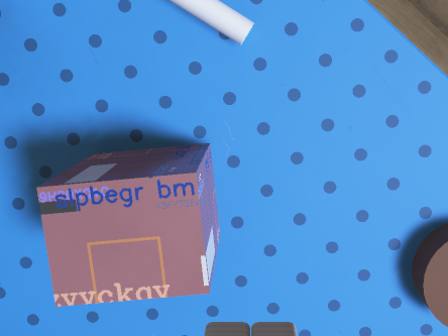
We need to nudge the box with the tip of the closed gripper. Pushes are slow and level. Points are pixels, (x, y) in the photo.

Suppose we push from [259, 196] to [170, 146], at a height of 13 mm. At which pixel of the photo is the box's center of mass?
[143, 213]

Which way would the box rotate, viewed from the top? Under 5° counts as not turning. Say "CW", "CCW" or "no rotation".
CCW
